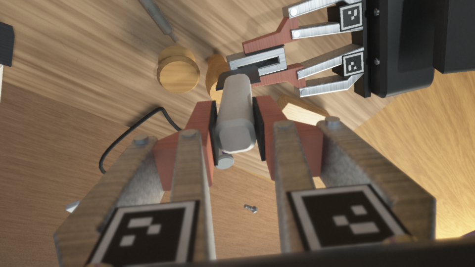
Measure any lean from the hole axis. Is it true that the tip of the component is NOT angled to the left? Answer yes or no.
yes

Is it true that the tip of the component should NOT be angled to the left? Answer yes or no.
no

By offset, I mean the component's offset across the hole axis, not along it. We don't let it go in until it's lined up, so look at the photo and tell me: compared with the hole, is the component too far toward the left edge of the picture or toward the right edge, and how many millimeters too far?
Toward the left edge, 15.1 mm

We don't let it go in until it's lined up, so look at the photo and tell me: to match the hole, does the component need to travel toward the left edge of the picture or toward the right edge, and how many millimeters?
Toward the right edge, 15.1 mm

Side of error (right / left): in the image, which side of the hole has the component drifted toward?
Left

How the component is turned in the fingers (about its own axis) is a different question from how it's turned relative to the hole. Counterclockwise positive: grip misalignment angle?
+7°

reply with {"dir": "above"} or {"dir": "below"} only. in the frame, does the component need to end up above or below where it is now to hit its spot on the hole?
{"dir": "above"}

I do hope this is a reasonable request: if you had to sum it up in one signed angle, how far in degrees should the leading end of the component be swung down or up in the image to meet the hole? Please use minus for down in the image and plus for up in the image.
-3°

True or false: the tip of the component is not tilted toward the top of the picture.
False

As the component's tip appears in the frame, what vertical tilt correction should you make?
Tip tilted down
